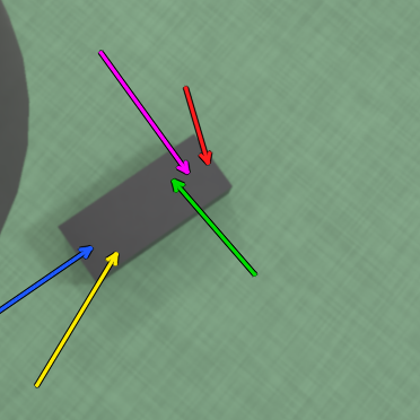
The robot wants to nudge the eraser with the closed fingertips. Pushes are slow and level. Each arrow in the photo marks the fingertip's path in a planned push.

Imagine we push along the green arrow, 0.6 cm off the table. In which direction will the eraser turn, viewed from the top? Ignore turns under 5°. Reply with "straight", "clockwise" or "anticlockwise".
anticlockwise
